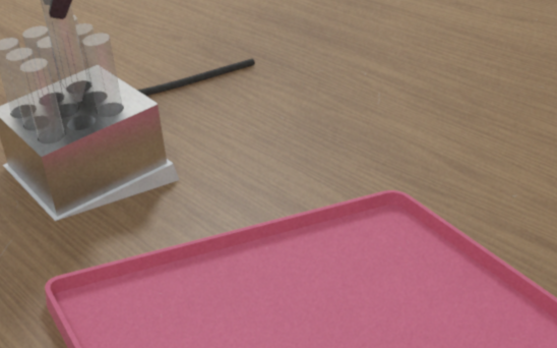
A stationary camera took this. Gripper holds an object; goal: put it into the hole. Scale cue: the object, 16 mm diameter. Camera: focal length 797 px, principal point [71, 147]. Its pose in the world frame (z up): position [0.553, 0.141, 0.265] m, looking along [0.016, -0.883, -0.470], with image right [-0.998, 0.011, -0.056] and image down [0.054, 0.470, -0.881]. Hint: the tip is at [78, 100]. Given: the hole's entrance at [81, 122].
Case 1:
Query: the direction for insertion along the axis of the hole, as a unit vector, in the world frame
[-0.14, -0.07, -0.99]
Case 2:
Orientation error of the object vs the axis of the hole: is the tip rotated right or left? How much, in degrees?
1° right
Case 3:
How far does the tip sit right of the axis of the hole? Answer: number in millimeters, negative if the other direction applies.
2
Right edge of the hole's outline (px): [95, 119]
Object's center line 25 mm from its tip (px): [70, 63]
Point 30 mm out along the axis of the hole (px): [71, 79]
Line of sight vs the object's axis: 61°
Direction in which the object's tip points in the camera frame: [0.21, 0.82, 0.54]
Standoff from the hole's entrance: 15 mm
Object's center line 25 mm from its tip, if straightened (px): [70, 63]
